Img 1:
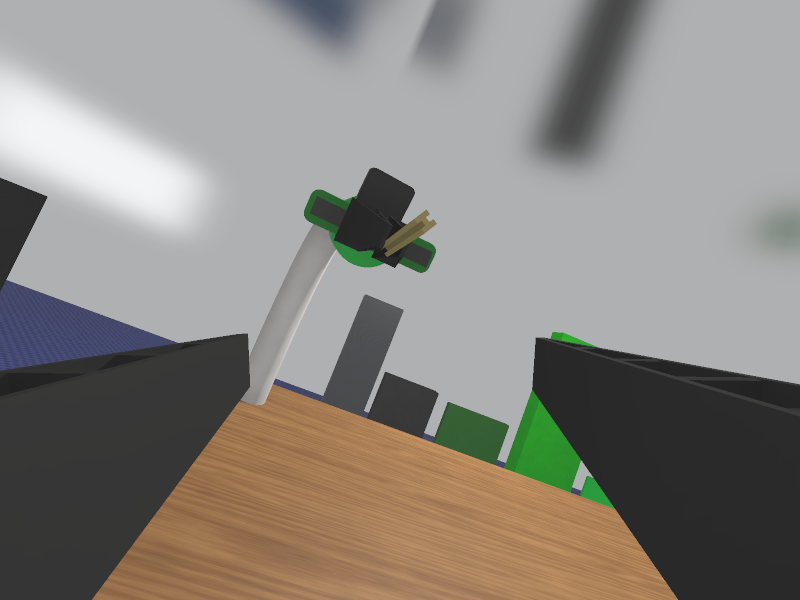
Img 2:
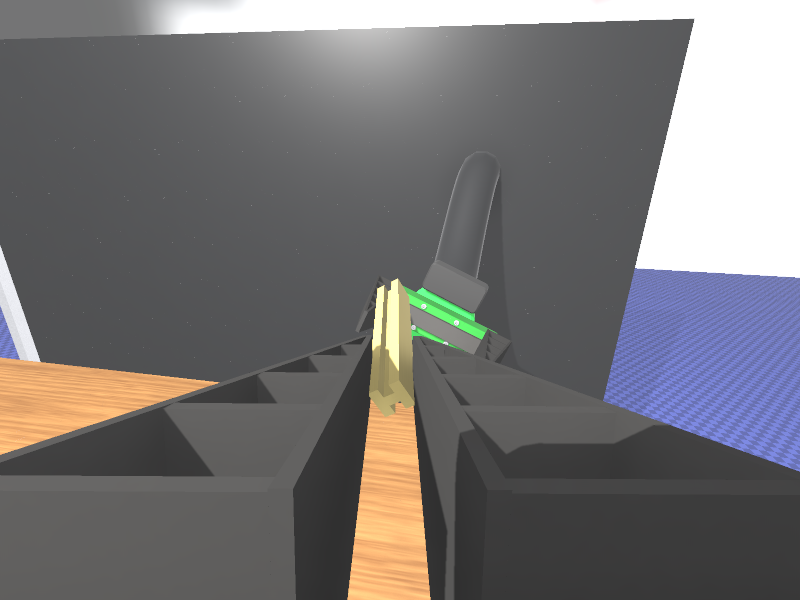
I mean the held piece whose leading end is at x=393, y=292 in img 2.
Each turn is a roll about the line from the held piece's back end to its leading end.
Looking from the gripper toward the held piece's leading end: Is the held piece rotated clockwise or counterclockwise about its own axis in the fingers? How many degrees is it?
Counterclockwise, 30°
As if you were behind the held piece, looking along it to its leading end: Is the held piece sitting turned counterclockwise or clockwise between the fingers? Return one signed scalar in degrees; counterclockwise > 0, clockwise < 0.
30
